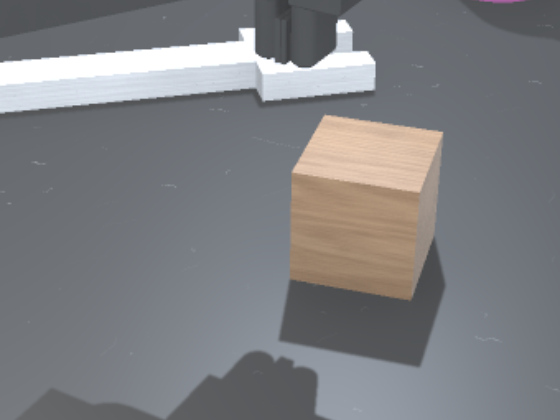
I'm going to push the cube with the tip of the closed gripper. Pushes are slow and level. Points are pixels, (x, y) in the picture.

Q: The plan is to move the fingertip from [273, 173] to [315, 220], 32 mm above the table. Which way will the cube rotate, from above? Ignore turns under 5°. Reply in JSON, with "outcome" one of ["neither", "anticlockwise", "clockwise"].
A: {"outcome": "anticlockwise"}
